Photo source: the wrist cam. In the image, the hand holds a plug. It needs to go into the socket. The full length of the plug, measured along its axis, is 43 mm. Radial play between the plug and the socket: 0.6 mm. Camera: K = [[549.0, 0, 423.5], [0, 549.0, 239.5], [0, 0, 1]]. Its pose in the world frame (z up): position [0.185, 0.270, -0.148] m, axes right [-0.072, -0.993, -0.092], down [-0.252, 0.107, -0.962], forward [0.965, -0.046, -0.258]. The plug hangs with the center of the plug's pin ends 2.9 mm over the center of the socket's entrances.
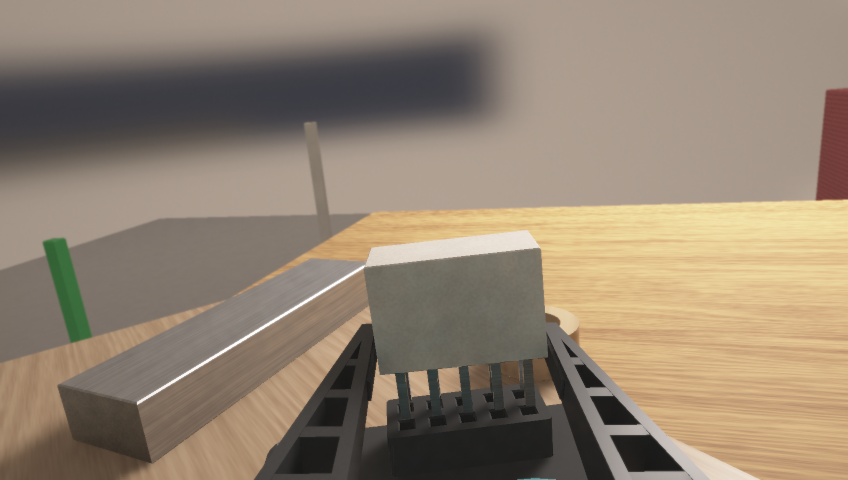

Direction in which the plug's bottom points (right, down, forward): [0.12, 0.96, 0.26]
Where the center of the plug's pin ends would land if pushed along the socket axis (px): (467, 411)

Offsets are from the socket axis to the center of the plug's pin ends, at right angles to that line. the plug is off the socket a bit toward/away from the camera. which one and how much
toward, 1 mm

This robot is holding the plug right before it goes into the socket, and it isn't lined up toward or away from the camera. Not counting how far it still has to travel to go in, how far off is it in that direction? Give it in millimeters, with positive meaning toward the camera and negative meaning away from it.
+1 mm

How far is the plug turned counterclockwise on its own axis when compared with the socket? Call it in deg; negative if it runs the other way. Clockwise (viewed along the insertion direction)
-4

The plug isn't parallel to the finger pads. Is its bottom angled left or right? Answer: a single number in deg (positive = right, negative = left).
6

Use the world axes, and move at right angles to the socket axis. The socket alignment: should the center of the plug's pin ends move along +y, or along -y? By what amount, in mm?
0 mm

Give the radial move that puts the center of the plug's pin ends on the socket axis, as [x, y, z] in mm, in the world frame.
[1.2, 0.4, 0.0]

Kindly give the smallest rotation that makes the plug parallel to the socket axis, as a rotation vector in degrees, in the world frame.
[1, 0, 0]

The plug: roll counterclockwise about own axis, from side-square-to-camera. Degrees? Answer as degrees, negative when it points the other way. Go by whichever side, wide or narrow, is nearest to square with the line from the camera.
1
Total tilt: 1°
